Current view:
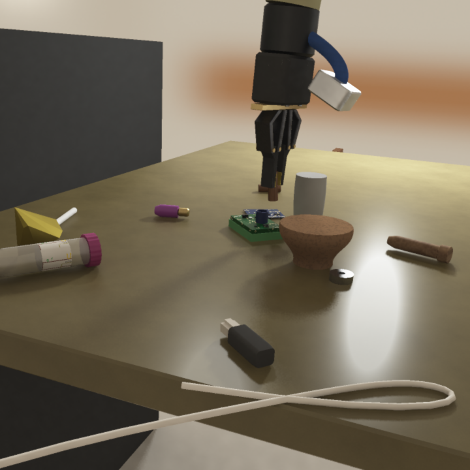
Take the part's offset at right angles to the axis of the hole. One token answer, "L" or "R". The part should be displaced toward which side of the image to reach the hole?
L
